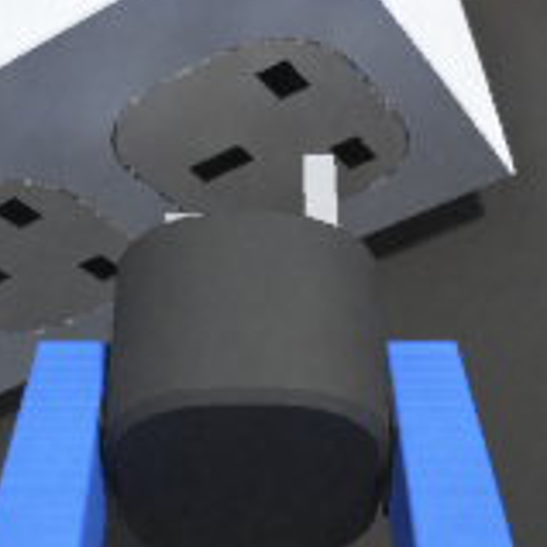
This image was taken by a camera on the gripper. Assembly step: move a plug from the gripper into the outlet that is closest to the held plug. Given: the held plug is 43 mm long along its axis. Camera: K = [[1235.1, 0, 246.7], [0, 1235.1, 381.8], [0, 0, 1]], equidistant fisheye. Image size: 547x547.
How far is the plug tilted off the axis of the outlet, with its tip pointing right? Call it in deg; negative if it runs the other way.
7.2
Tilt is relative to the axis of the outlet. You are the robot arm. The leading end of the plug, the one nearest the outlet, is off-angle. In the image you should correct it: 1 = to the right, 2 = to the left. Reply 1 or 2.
2
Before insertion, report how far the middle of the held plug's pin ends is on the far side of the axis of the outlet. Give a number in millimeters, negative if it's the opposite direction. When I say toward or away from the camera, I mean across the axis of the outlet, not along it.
-1.1
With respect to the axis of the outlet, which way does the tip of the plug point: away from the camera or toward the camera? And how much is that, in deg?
away, 6.7 deg
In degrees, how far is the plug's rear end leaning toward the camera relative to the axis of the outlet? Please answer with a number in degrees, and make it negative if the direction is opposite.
6.7
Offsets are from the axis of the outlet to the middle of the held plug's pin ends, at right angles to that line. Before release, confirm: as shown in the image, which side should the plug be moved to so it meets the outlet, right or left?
Right
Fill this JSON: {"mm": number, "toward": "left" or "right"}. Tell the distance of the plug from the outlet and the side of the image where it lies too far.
{"mm": 4.3, "toward": "left"}
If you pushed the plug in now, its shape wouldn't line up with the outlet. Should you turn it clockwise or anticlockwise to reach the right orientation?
Turn it anticlockwise.
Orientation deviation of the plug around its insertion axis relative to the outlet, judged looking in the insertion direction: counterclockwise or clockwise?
clockwise
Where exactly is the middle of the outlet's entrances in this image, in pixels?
(264, 144)
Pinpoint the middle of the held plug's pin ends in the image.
(247, 219)
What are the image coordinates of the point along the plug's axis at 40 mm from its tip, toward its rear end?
(247, 469)
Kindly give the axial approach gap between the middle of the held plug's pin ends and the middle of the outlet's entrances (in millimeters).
13.5 mm
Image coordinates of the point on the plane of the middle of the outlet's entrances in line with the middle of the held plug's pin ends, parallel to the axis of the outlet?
(234, 144)
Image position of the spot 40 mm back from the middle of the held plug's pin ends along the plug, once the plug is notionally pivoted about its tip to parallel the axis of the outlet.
(290, 480)
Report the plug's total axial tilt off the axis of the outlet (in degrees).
9.8 deg
